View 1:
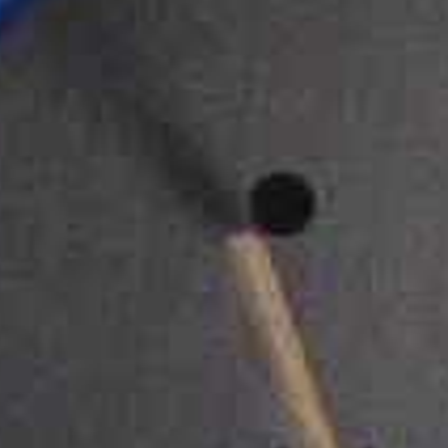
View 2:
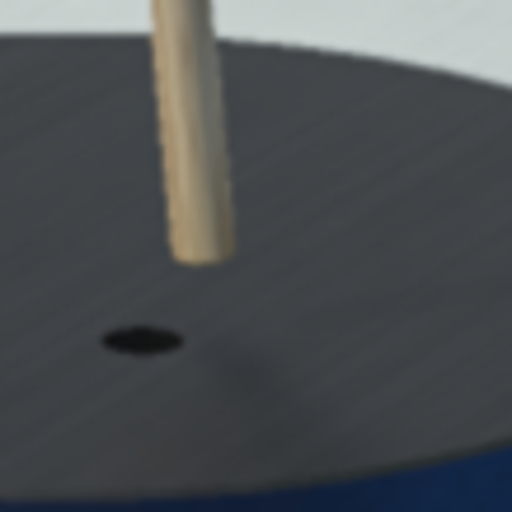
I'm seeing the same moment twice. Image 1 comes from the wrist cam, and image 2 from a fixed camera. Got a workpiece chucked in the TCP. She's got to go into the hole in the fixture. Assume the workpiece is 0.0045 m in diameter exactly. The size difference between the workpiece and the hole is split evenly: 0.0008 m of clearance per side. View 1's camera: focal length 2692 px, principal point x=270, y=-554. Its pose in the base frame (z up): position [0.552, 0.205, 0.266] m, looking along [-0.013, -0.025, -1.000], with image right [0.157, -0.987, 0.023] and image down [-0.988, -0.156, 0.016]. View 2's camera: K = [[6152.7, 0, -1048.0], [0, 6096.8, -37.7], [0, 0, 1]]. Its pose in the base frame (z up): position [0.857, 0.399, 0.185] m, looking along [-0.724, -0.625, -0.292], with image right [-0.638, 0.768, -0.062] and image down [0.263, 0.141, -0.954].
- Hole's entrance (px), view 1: x=282, y=204
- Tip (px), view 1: x=241, y=256
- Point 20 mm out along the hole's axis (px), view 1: x=288, y=275
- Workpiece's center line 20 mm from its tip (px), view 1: x=266, y=334
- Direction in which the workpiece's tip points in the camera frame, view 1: [-0.11, -0.02, 0.99]
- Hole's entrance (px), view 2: x=142, y=340
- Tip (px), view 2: x=204, y=256
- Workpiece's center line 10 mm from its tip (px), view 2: x=192, y=127
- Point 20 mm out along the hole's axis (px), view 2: x=141, y=85
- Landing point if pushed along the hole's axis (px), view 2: x=205, y=335
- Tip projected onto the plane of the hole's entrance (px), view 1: x=240, y=235
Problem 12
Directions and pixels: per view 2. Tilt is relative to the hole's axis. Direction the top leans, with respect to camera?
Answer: Away from the camera.
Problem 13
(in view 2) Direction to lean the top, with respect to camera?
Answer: Toward the camera.
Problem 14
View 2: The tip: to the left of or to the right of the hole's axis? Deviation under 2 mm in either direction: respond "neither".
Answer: Right
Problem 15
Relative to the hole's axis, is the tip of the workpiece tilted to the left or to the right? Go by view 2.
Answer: Right
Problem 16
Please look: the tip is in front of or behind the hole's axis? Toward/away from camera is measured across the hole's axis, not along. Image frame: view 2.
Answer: Behind
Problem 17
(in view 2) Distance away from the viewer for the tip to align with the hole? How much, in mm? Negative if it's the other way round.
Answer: -1.3
